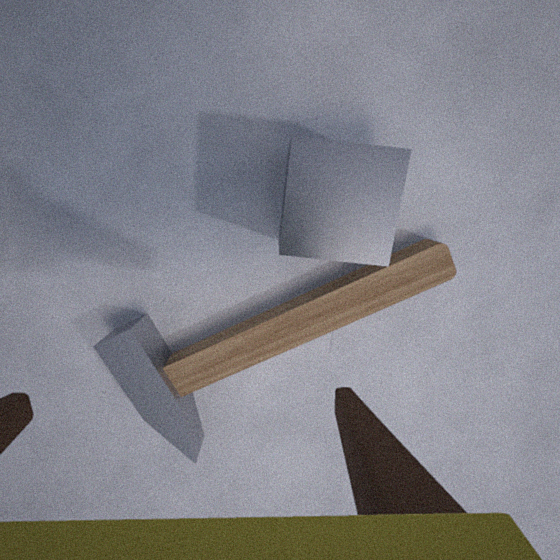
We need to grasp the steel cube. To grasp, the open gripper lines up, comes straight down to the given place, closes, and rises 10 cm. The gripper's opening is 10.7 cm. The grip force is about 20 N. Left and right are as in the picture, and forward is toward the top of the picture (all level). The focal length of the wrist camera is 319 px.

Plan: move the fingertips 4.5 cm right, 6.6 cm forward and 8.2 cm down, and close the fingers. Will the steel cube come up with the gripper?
Yes.

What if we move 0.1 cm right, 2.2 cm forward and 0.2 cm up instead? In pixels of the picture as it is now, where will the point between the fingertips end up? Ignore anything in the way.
(180, 349)

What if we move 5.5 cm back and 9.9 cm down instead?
(229, 382)

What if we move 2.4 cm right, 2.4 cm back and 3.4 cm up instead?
(242, 559)
